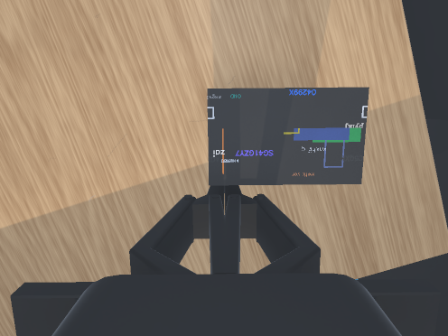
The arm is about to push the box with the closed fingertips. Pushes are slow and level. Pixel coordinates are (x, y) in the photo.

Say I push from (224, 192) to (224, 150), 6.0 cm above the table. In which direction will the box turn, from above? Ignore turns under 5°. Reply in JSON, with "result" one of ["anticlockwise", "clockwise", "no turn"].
{"result": "clockwise"}
